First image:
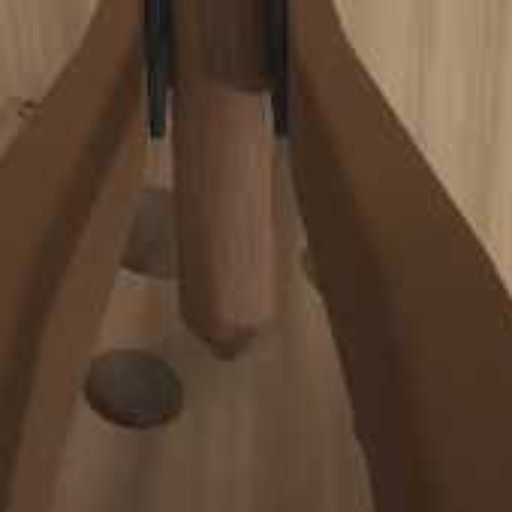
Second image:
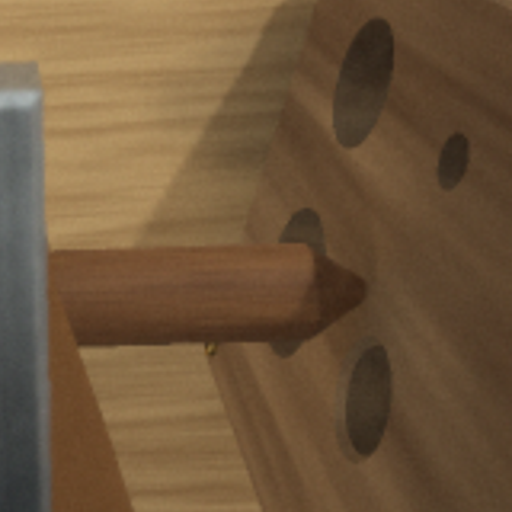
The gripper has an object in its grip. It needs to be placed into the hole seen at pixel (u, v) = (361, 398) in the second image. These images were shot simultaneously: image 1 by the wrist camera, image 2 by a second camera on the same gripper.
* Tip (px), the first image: (226, 353)
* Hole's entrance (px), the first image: (134, 380)
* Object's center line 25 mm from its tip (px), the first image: (223, 212)
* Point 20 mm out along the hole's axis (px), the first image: (162, 268)
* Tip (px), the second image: (363, 289)
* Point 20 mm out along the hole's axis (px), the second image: (223, 372)
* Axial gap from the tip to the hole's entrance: 0.0015 m
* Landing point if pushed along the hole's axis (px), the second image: (373, 291)
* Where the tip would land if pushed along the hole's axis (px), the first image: (224, 360)

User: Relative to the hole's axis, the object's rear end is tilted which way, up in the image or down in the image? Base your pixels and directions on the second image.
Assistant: Down

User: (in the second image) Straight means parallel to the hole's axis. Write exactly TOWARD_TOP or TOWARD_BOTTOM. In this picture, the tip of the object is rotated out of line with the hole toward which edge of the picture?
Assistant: TOWARD_TOP

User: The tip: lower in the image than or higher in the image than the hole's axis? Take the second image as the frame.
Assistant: Higher

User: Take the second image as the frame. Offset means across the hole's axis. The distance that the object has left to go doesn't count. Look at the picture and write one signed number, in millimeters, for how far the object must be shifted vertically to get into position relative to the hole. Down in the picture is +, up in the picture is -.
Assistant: +15.2 mm

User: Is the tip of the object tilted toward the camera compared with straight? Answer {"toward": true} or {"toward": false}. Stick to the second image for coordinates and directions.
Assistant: {"toward": true}

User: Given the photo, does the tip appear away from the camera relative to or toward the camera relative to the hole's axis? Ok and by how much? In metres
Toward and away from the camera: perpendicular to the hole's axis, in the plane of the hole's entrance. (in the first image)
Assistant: Away, 0.0092 m

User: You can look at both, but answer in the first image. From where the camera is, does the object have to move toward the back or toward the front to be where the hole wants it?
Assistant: front
